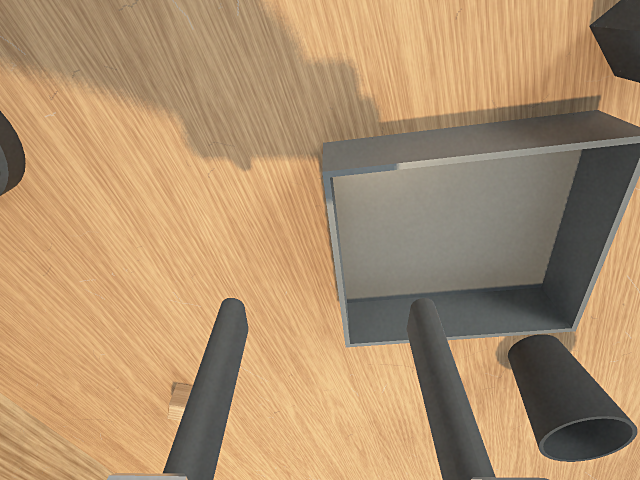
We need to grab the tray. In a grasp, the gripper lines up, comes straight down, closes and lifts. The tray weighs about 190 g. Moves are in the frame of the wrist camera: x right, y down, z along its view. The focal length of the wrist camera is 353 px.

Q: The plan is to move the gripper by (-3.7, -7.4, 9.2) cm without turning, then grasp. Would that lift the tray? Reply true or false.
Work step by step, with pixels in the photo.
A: Open fingertips: (221, 182) and (322, 182)
Their height above the table: 1.8 cm
Way in: a finger hits the tray at (329, 220).
Answer: false
